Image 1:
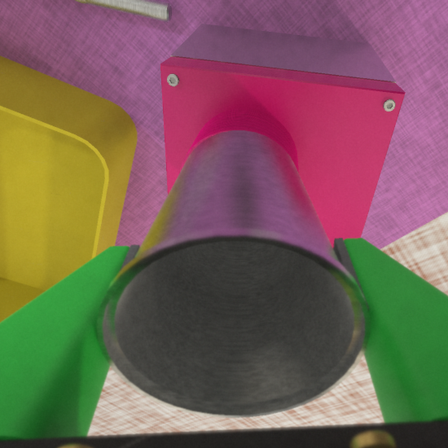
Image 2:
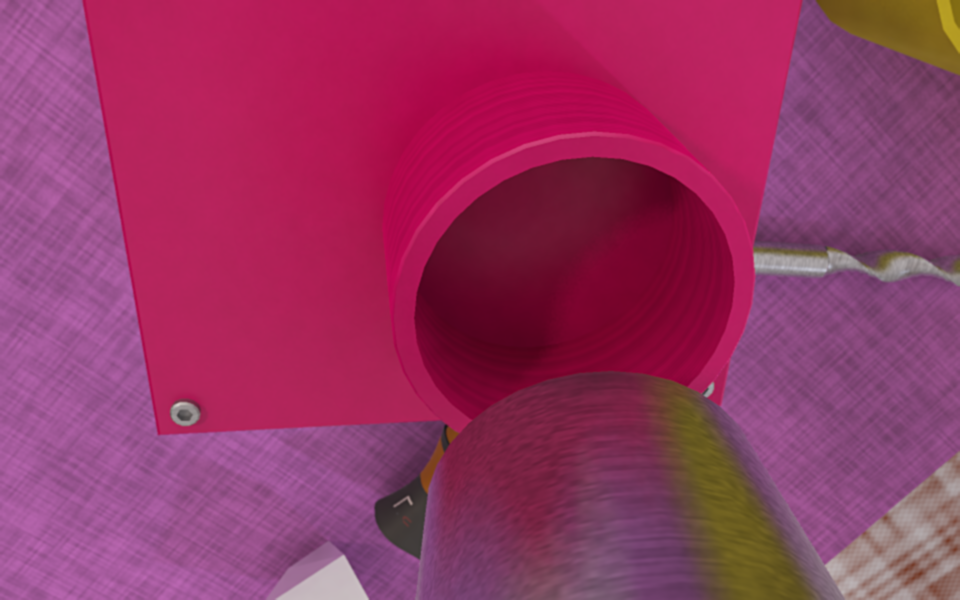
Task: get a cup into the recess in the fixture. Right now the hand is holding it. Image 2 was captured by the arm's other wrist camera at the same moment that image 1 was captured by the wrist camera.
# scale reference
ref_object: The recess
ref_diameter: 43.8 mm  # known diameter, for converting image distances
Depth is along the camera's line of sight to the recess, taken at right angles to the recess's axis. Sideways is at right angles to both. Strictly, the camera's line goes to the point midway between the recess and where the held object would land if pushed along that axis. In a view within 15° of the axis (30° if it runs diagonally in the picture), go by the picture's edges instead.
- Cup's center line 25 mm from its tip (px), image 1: (239, 228)
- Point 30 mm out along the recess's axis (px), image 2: (641, 452)
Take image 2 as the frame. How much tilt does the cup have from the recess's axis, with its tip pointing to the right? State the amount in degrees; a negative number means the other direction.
5
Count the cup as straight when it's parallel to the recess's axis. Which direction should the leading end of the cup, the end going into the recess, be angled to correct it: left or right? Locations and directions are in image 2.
left
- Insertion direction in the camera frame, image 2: [-0.13, -0.48, 0.87]
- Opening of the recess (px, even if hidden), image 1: (238, 190)
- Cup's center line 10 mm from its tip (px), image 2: (607, 573)
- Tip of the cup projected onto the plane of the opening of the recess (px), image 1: (246, 160)
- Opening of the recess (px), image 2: (577, 311)
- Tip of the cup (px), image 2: (593, 509)
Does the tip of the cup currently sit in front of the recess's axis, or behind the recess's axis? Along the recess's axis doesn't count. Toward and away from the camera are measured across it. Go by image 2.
Behind
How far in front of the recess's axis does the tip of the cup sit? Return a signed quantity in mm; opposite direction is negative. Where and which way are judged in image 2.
-12
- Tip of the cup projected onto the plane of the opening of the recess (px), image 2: (552, 395)
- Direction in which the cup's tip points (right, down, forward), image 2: [-0.04, -0.49, 0.87]
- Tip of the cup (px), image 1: (240, 187)
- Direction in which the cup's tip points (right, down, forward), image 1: [-0.04, -0.57, 0.82]
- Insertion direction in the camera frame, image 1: [0.06, -0.57, 0.82]
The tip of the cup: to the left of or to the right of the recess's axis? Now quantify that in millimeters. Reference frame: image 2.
7 mm left
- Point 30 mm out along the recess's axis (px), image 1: (229, 230)
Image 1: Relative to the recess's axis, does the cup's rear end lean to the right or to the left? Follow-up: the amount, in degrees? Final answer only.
5° right
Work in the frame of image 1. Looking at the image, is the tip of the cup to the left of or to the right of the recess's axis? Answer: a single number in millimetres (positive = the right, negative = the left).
0
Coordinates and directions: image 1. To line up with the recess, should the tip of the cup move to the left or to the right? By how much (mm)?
0 mm
